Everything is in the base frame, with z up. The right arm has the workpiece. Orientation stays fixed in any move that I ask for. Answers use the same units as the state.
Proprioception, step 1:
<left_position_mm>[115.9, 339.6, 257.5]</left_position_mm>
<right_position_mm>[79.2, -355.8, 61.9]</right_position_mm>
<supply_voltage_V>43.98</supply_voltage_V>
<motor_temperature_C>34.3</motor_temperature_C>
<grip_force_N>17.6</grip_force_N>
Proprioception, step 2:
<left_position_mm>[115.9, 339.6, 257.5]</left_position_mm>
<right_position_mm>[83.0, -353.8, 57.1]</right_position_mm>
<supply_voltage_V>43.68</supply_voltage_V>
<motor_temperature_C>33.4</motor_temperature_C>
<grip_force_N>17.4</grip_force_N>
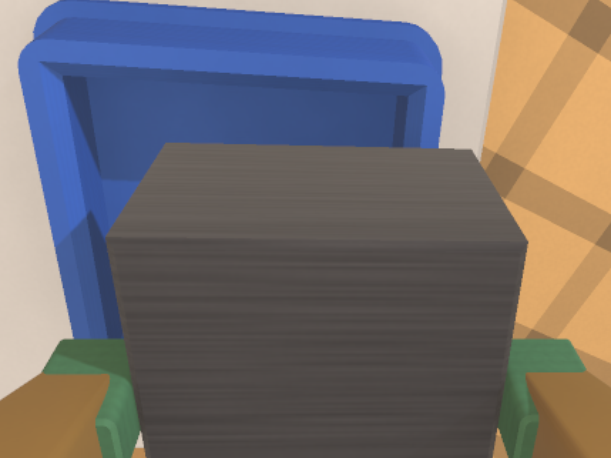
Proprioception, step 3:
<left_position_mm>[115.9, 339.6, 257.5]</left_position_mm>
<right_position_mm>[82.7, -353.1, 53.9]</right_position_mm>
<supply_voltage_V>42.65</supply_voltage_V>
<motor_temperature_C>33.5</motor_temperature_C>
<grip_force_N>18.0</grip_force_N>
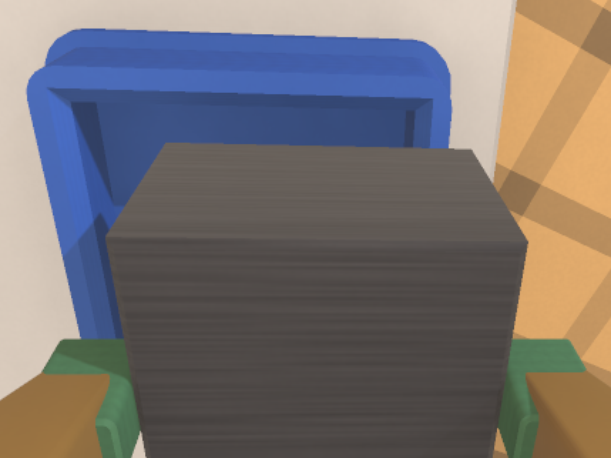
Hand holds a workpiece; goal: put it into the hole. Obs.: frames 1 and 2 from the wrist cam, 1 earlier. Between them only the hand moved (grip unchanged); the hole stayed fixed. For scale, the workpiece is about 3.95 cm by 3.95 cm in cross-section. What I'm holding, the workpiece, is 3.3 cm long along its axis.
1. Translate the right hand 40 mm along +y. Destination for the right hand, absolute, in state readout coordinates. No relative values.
[82.7, -313.1, 53.9]

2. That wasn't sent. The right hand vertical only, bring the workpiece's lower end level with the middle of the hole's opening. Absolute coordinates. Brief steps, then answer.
Now at [82.7, -353.1, 53.9]
Move by [0.0, 0.0, -1.3]
x: 82.7 + 0.0 = 82.7
y: -353.1 + 0.0 = -353.1
z: 53.9 - 1.3 = 52.6
Final answer: [82.7, -353.1, 52.6]

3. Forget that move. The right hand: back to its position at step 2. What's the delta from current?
[0.3, -0.7, 3.2]
